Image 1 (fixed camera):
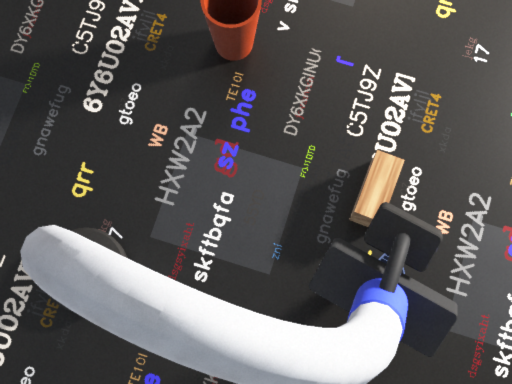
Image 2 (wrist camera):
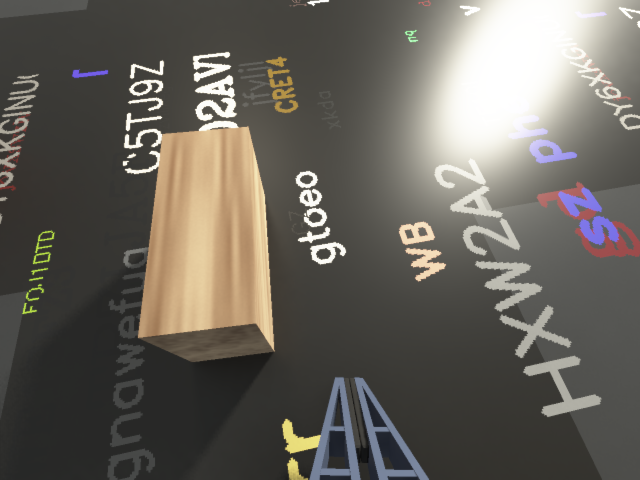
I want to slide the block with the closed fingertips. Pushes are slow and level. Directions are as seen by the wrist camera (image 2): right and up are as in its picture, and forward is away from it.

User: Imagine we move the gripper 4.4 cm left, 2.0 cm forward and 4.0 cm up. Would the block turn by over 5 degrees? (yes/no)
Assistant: yes

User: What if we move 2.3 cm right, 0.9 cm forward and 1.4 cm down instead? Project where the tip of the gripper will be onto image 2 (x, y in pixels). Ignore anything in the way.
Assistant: [412, 412]

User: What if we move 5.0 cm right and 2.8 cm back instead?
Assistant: [570, 434]

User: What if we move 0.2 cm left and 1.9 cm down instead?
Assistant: [343, 442]
